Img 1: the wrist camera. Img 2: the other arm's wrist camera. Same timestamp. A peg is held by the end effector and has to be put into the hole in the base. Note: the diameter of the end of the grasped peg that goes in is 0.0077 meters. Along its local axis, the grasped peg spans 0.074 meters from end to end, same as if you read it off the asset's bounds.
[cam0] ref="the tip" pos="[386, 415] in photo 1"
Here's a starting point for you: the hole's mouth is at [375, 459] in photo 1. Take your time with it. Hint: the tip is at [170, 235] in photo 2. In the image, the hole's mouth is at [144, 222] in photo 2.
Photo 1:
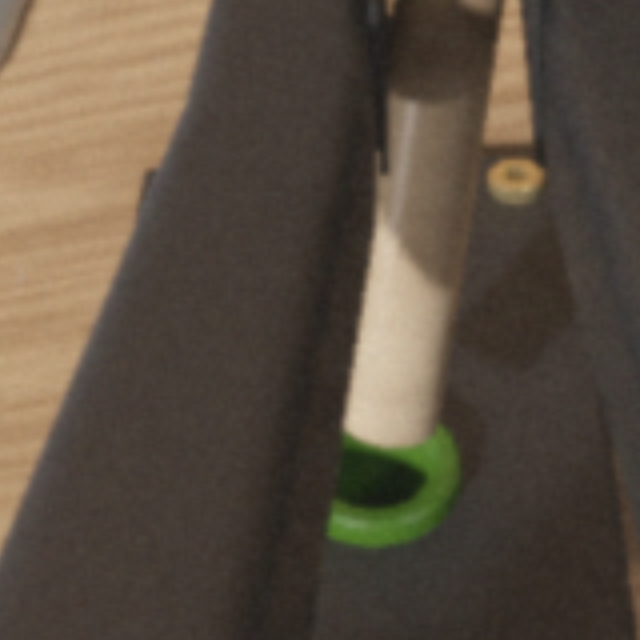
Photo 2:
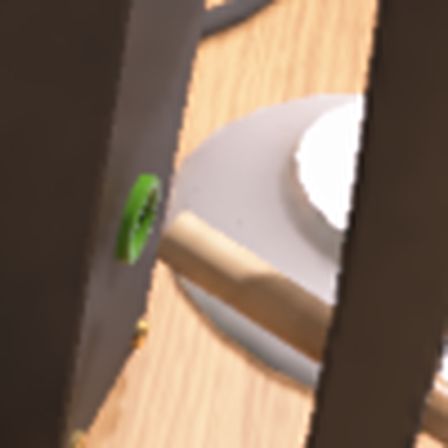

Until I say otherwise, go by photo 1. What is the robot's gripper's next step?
Tilt the peg's back end 11° left and 10° toward the camera, pivoting on its tip. Move the peg 1.1 mm left. Then push it straight in.
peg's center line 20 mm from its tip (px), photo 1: [423, 170]
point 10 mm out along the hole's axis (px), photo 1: [367, 356]
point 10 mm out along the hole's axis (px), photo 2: [211, 243]
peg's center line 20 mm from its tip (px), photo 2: [290, 313]
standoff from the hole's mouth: 4.3 mm
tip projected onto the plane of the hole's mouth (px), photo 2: [141, 226]
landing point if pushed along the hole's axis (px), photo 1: [390, 459]
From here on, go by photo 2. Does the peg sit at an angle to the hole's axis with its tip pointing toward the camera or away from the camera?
away
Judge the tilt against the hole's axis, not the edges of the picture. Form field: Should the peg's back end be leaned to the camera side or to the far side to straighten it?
The back end should be leaned 2° to the far side.
